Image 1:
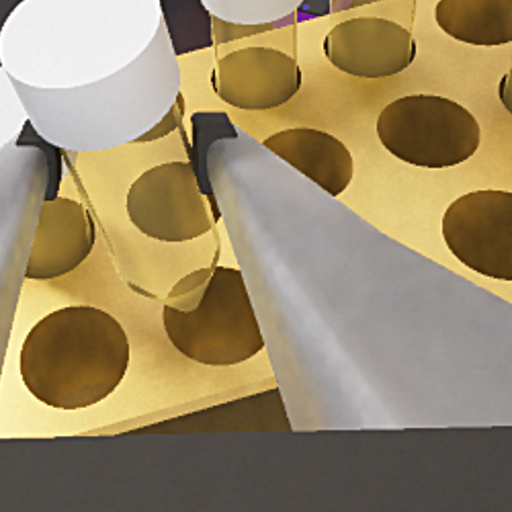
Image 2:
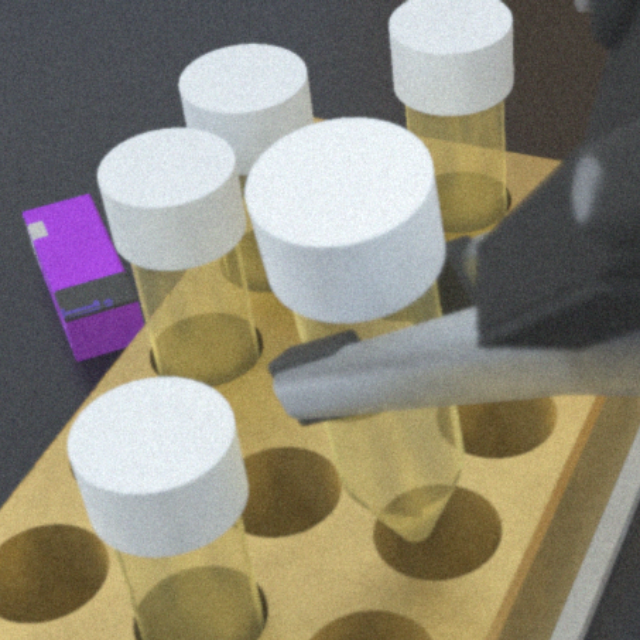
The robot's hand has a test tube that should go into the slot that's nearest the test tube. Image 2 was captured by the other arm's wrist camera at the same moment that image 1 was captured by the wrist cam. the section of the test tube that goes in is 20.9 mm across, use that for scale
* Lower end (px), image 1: [187, 300]
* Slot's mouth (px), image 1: [218, 313]
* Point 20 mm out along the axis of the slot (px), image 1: [212, 260]
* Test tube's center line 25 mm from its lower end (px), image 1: [159, 232]
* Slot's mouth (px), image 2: [437, 531]
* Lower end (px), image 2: [416, 529]
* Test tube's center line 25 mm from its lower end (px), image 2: [396, 438]
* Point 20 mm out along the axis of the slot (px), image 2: [431, 452]
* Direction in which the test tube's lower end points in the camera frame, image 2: [0.11, 0.59, 0.80]
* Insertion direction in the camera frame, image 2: [0.05, 0.68, 0.73]
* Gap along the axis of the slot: 6.2 mm
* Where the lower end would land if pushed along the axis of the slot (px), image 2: [418, 552]
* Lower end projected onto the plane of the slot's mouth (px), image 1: [189, 316]
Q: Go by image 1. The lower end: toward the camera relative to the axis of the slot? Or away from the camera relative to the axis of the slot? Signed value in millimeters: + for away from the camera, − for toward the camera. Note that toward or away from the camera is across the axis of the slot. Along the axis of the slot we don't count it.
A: 0.1
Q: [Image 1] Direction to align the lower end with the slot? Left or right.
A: Right
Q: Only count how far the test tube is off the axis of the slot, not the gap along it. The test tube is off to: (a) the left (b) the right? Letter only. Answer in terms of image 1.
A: a
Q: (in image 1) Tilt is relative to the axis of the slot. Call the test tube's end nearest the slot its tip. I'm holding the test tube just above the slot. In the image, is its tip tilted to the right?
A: Yes
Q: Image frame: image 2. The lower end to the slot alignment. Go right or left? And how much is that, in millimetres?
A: 3.7 mm right
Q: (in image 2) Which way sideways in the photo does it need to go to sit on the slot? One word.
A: right
